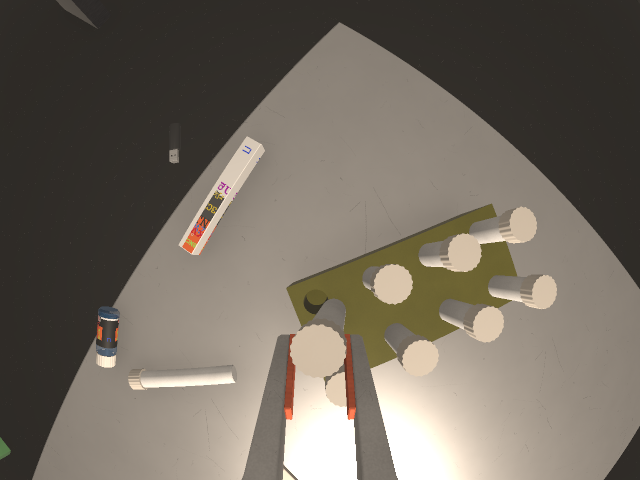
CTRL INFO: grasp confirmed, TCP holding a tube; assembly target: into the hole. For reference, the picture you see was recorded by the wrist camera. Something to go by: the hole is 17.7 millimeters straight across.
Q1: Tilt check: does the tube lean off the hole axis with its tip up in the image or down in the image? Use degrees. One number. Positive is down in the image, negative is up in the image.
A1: 0
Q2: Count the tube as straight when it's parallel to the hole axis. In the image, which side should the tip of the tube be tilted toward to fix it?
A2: Left
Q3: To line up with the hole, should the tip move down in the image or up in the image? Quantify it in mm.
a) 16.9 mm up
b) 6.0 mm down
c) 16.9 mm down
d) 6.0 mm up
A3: d
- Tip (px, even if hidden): [333, 310]
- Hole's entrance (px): [316, 302]
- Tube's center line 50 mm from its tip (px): [328, 323]
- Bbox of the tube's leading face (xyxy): [322, 299, 344, 321]
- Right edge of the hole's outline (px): [328, 301]
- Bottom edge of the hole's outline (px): [316, 314]
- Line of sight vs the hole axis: 7°
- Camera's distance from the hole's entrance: 23.5 cm
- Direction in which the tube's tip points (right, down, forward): [0.09, 0.07, 0.99]
